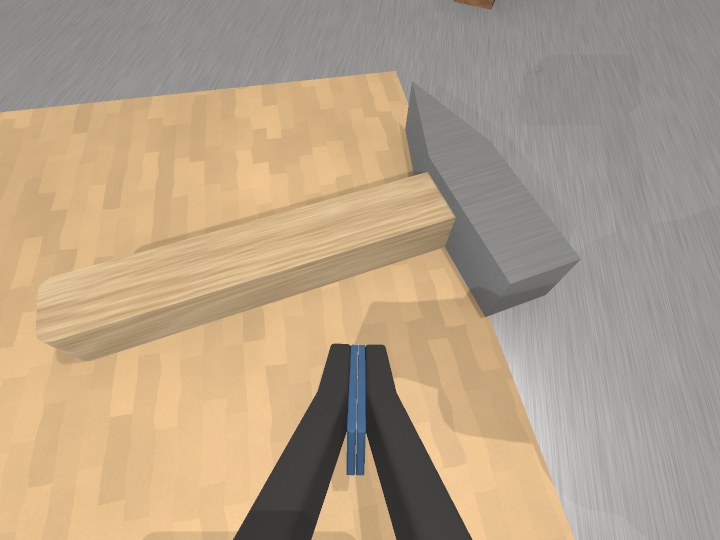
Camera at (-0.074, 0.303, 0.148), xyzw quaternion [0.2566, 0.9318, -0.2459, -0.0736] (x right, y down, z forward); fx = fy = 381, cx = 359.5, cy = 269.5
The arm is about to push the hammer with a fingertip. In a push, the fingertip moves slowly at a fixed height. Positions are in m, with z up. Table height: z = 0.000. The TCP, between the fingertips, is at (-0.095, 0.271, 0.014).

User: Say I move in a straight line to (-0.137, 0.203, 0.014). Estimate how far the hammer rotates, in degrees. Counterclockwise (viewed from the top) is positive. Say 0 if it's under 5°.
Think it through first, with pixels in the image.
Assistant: The push goes from (357, 363) to (361, 192).
In the image, it goes mostly up.
The center of mass is at (455, 207).
The push's line passes left of the center of mass.
Pushing up, left of the center of mass, turns it clockwise.
Answer: -37

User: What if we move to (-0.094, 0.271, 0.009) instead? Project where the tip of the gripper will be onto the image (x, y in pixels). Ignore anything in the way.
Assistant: (356, 368)
